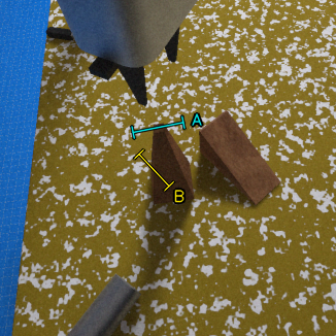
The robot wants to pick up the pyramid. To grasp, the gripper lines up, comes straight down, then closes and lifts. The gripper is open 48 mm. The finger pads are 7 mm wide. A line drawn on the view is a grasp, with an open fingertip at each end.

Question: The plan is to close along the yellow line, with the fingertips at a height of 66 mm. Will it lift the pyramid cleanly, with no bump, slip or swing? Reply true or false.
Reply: false
